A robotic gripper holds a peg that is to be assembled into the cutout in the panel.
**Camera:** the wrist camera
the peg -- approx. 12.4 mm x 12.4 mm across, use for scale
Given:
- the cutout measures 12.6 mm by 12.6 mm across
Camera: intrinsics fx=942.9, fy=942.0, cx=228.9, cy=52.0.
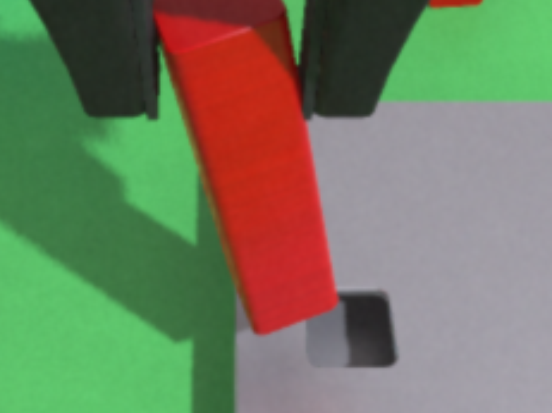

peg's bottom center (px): [283, 286]
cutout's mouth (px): [349, 326]
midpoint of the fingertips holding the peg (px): [229, 93]
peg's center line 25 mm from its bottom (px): [255, 173]
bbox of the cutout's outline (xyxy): [303, 288, 398, 366]
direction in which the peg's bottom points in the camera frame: [0.17, 0.71, 0.68]
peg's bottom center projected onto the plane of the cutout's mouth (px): [280, 328]
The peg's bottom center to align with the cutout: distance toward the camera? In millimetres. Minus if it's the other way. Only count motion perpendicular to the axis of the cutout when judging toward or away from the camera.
-2.1
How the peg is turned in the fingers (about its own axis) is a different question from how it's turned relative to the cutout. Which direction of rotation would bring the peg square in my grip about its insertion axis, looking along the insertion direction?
Clockwise
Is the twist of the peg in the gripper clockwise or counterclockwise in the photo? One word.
counterclockwise
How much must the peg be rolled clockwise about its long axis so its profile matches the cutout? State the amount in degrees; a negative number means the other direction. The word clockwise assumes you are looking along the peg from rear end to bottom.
17
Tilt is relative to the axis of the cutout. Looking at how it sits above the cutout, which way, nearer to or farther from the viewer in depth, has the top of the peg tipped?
Toward the viewer
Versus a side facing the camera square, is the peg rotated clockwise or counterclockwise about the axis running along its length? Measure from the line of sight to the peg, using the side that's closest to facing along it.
counterclockwise
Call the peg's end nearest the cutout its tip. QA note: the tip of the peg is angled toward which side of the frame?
Right
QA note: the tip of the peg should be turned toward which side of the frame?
Left
